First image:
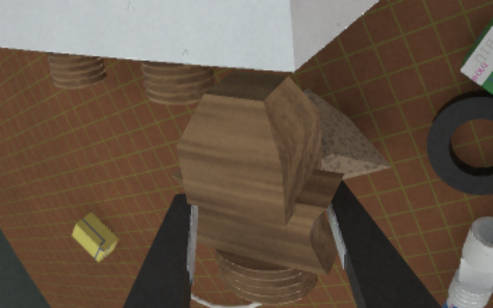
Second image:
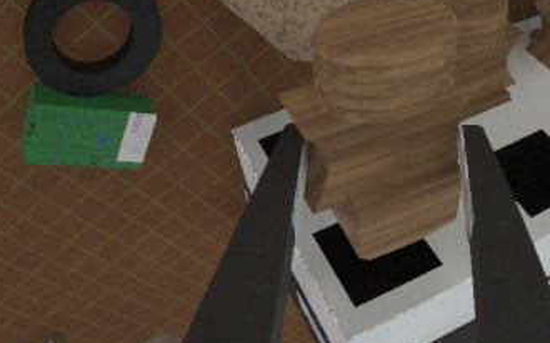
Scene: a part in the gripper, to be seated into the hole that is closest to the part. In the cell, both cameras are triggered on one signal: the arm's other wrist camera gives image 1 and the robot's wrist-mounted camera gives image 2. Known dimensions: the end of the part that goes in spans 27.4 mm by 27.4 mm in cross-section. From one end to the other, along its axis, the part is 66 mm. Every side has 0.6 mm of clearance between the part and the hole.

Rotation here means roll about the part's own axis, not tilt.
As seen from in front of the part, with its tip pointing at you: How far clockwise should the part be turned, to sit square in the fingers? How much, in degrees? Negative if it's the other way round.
-28
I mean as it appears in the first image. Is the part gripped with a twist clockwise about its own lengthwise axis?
yes
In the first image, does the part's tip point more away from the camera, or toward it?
toward
